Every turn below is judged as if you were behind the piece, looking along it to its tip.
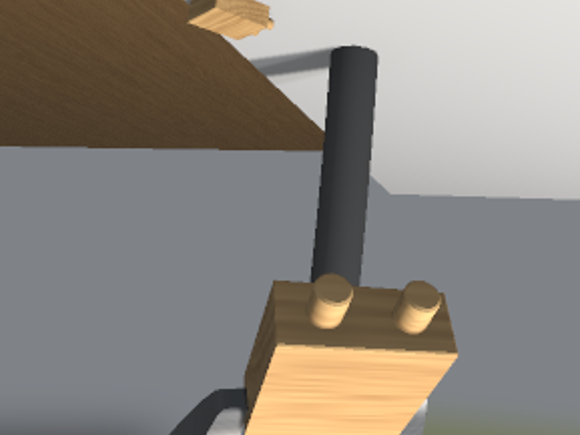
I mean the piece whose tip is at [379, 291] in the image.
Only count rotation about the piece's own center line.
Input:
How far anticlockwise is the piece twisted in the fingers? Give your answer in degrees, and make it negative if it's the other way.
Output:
+6
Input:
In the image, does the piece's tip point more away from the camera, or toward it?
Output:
toward
